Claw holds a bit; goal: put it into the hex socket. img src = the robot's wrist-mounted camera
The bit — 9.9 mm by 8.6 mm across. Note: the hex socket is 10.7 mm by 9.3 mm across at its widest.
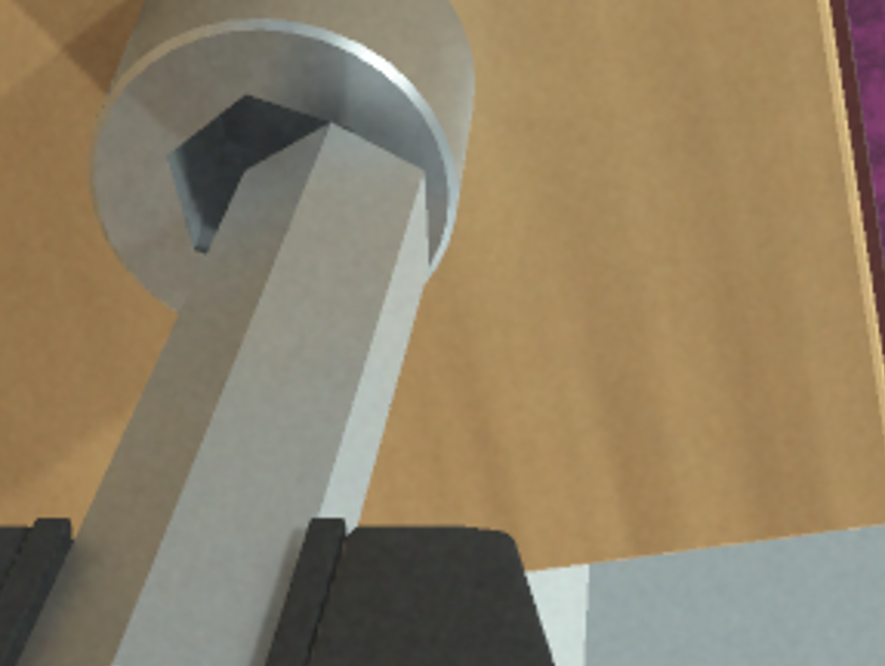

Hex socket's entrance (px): (272, 190)
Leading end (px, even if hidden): (339, 214)
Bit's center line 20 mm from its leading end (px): (274, 390)
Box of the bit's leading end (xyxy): [260, 136, 417, 289]
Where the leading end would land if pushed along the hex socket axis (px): (345, 189)
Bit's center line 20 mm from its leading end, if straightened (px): (287, 438)
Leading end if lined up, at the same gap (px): (265, 215)

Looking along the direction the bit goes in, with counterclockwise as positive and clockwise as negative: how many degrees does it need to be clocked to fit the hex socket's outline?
8.5°

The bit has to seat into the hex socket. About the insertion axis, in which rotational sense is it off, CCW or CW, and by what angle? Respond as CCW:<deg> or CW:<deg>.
CW:8.5

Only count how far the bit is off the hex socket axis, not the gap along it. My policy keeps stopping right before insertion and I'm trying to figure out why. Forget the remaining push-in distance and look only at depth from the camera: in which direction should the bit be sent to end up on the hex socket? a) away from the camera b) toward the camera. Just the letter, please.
a

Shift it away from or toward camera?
Away

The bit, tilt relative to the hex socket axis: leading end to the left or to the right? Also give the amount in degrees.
2.9° right

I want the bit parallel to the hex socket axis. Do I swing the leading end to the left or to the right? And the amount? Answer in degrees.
2.9° left

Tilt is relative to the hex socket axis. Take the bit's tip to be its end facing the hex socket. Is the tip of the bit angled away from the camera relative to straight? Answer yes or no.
yes

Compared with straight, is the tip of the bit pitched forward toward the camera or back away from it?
The tip is pitched back away from the camera.
